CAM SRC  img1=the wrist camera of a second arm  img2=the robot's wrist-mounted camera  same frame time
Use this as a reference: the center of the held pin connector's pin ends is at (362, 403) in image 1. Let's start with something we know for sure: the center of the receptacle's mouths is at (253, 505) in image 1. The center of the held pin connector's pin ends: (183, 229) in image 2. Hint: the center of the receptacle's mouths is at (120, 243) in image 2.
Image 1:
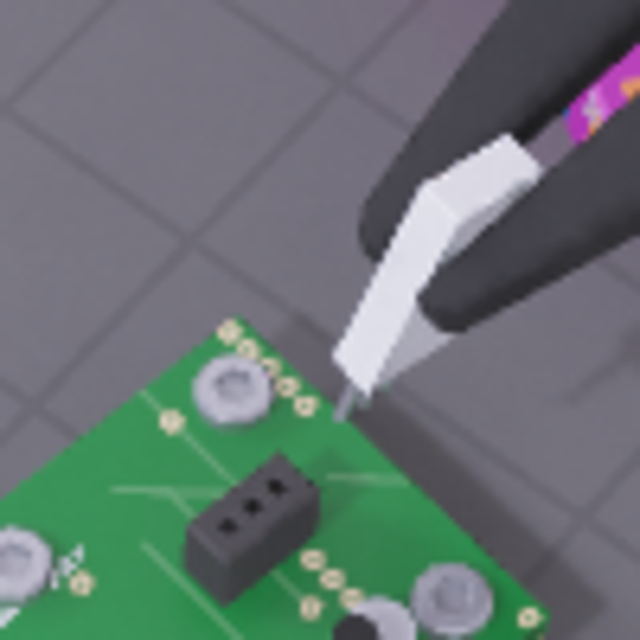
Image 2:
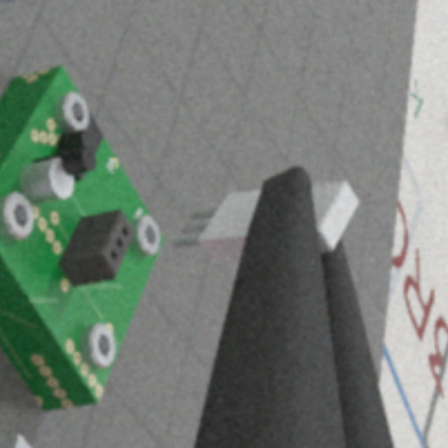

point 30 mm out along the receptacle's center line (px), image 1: (268, 293)
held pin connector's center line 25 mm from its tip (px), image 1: (478, 187)
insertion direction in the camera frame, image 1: [-0.03, 0.37, 0.93]
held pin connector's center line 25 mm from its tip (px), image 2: (332, 216)
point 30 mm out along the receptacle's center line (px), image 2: (310, 205)
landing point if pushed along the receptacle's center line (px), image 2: (92, 247)
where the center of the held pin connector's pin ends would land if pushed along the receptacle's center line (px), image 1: (351, 500)

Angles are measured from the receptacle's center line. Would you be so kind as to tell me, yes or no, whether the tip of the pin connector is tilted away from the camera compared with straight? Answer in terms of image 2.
Yes

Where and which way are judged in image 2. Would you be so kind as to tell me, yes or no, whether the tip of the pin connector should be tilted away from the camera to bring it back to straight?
No

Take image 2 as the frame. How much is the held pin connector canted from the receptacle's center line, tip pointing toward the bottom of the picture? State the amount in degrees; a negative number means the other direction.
-4

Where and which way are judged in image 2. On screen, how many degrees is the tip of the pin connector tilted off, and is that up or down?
4°, up

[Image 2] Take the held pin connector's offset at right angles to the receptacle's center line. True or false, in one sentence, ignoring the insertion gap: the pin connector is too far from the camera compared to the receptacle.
False, it is not too far from the camera.
